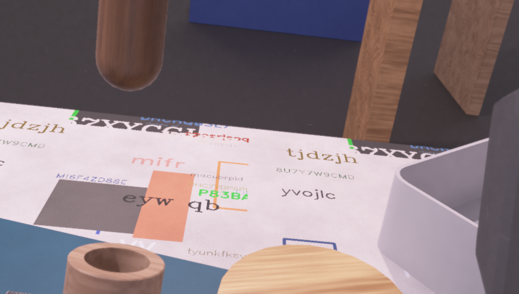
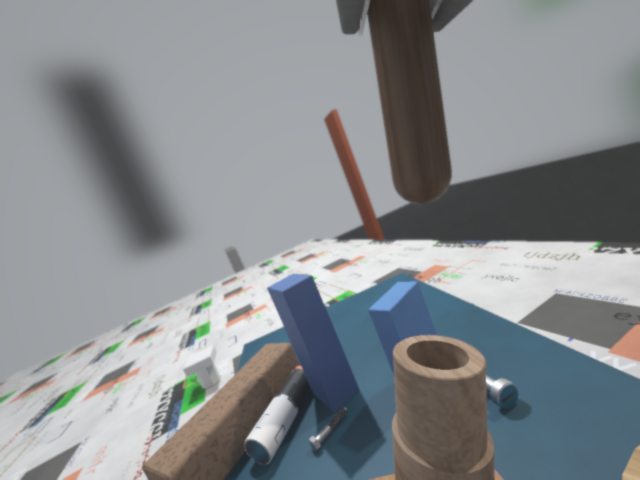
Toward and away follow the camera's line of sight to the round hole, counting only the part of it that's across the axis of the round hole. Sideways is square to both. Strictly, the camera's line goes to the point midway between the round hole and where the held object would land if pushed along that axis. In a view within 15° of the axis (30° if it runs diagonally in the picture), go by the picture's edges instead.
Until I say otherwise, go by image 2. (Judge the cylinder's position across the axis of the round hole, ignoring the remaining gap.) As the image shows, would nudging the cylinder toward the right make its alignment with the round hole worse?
No

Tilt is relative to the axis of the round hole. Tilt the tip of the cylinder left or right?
Left

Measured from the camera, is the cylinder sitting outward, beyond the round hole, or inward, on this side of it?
Outward

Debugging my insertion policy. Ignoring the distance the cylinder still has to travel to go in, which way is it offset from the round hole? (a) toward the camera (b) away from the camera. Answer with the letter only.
b

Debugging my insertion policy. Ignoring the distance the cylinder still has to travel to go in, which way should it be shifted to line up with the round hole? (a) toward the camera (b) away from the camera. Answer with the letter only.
a
